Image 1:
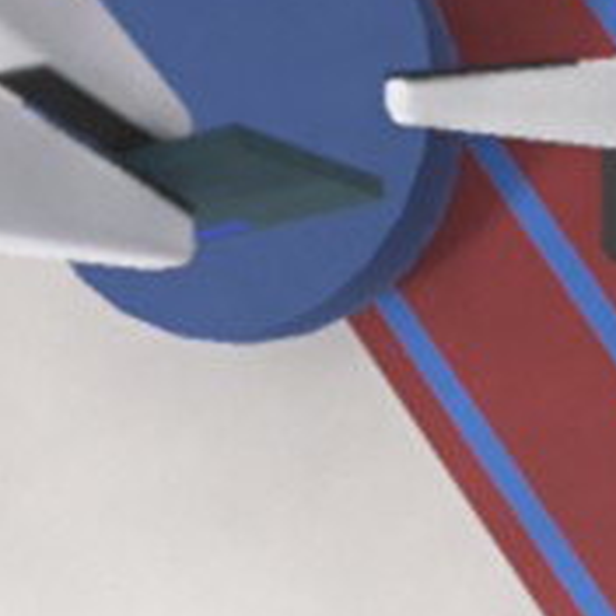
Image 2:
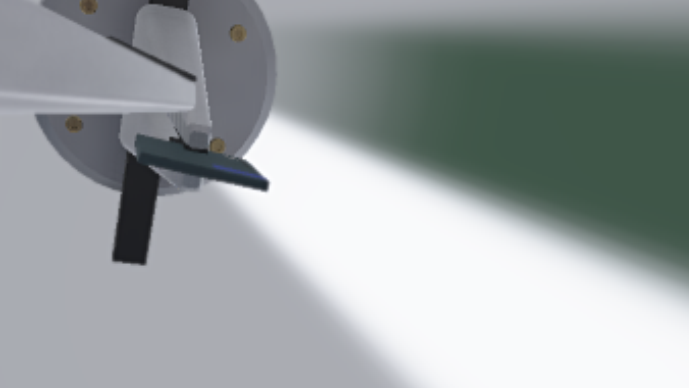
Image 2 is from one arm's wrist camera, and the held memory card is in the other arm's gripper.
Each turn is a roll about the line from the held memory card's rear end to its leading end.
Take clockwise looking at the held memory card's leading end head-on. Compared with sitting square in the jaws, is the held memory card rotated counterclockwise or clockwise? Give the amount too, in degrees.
Clockwise, 4°
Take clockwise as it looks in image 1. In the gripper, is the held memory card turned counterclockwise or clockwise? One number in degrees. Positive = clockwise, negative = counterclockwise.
-4
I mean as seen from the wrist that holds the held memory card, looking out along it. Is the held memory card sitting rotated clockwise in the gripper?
No
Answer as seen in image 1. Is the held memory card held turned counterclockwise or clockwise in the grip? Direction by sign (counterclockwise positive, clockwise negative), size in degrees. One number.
4
